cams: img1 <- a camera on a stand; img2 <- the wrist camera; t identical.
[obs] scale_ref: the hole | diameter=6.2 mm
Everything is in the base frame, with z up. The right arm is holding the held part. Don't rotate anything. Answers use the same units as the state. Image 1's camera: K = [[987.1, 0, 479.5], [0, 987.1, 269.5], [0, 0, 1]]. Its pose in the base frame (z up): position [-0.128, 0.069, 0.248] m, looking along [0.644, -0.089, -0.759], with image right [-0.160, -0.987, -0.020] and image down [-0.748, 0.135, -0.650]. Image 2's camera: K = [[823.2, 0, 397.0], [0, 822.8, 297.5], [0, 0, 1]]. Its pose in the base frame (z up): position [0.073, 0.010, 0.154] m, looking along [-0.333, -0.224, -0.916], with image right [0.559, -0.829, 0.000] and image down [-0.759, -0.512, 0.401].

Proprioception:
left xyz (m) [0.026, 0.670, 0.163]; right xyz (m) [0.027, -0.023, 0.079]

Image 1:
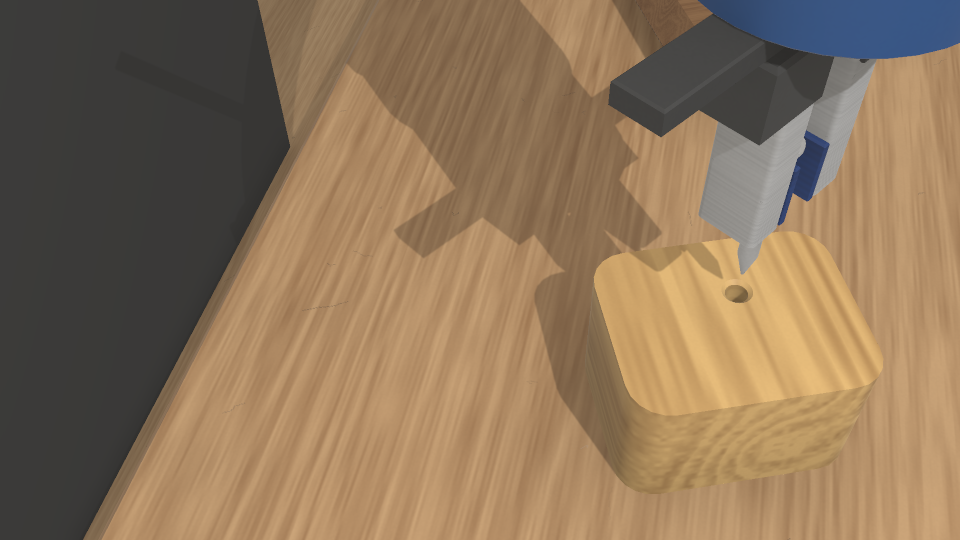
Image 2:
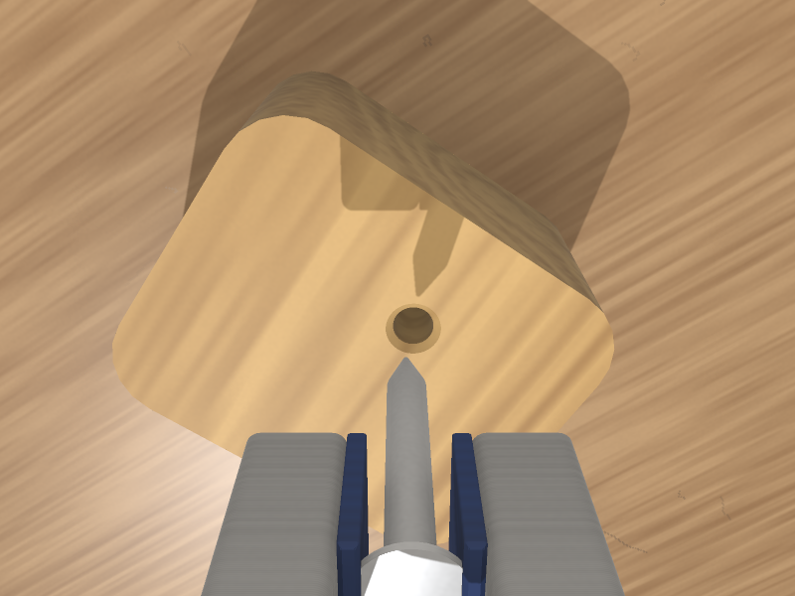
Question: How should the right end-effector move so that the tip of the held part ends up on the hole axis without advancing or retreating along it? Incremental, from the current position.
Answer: [0.001, -0.001, 0.000]

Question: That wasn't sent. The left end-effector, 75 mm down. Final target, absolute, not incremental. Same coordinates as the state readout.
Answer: [0.026, 0.670, 0.088]
